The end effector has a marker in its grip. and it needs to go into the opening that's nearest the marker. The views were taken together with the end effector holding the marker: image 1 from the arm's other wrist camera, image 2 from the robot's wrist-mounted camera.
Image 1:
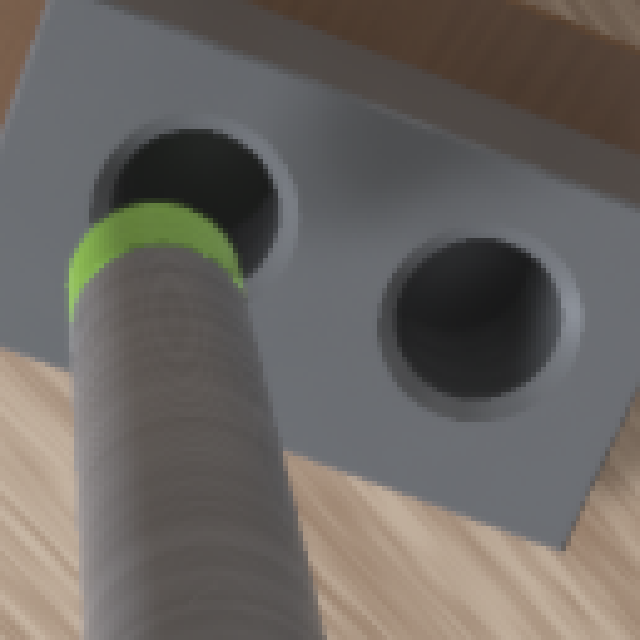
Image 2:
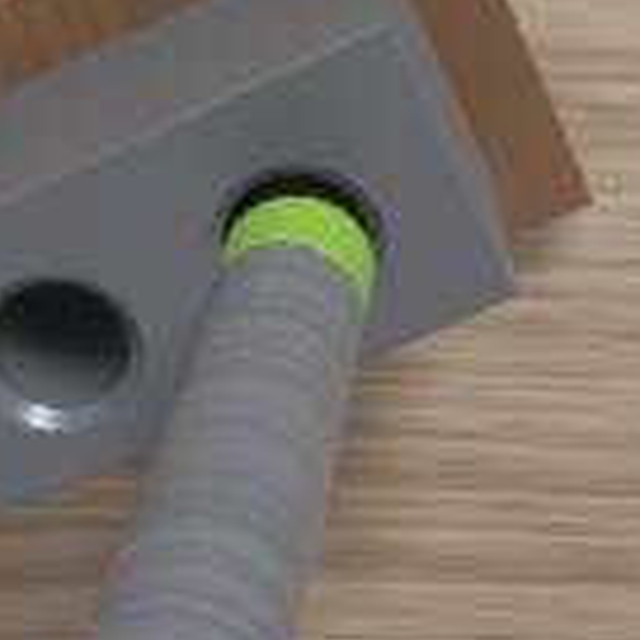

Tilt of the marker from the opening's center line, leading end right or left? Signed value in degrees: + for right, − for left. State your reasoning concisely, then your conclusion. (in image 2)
Leading end at [299, 263]
50 mm back along its center line: [236, 485]
If it were straight, that would be at [309, 492]
The difference has a component of 73.0 px left
At about 10.34 px/mm, that's 73.0 / 10.34 = 7.1 mm
Its back end leans asin(7.1 / 50) = 8° that way, so its leading end points right
Answer: 8

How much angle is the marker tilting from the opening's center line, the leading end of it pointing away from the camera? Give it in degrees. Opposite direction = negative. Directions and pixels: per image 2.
1

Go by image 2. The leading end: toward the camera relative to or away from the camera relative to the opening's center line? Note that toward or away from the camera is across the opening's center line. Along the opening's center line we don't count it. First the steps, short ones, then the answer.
Image 2: leading end at [299, 263], opening at [295, 249]
Image 1: leading end at [154, 281], opening at [194, 217]
Let g be the gap along the axis, d the offset away from image 2's camera, and s the offset to the right in image 2
s ≈ 0.4 mm
In image 2 it looks 1.7 mm out along the axis: 0.44 g + 0.9 d = 1.7
In image 1 it looks 7.0 mm out along the axis: 0.23 g - 0.76 d - 0.6 s = 7.0
Solving: g = 14.4 mm, d = -5.2 mm
Answer: toward
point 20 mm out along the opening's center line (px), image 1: [189, 263]
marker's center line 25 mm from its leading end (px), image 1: [167, 380]
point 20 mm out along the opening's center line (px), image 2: [298, 324]
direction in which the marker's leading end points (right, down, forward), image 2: [0.14, -0.51, 0.85]
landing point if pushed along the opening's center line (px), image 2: [297, 211]
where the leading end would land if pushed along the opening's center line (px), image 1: [159, 247]

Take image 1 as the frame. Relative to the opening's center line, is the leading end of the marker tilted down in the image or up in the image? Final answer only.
up

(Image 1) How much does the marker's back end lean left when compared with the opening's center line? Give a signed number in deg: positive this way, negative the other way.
-5

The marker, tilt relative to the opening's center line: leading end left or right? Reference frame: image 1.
left
